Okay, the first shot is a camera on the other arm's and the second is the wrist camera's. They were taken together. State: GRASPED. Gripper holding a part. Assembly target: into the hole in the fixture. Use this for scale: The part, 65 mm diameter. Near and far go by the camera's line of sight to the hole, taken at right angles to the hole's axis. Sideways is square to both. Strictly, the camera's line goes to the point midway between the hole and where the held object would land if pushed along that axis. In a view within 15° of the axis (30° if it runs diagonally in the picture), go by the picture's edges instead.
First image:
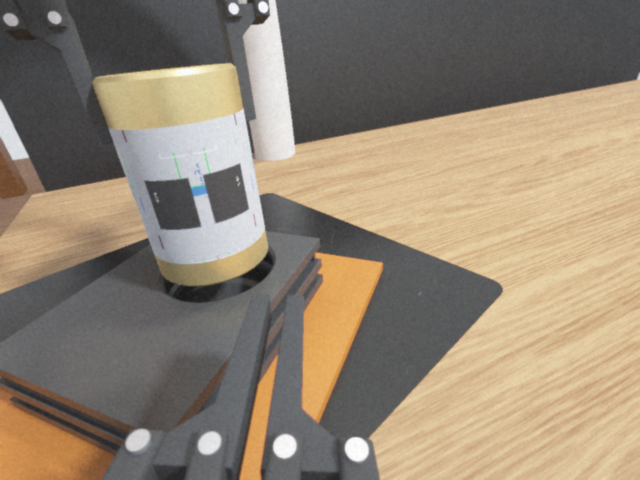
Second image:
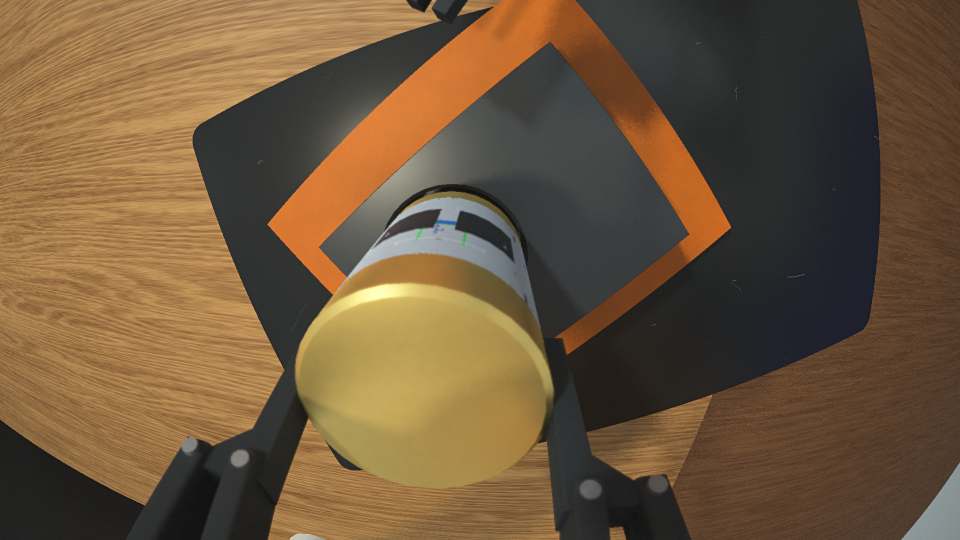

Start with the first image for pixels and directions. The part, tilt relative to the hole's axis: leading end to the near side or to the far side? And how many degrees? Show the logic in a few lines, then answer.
Leading end at (216, 256)
50 mm back along its center line: (195, 179)
If it were straight, that would be at (196, 180)
The difference has a component of 0.7 px to the far side
At about 0.56 px/mm, that's 0.7 / 0.56 = 1.2 mm
Its back end leans asin(1.2 / 50) = 1° that way, so its leading end points to the near side
Answer: Near side, 1°
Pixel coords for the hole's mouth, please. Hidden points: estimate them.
(219, 265)
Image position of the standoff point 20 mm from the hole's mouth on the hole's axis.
(211, 238)
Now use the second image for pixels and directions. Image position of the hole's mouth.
(453, 258)
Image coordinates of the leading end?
(452, 259)
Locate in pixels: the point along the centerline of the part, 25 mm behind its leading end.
(447, 280)
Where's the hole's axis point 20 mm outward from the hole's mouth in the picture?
(449, 272)
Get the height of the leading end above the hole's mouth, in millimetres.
7.8 mm
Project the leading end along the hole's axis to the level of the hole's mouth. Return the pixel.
(454, 254)
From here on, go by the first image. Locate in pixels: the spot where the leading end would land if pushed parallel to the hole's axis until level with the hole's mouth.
(219, 267)
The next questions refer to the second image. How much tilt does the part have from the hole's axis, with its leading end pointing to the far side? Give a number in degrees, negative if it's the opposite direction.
-1
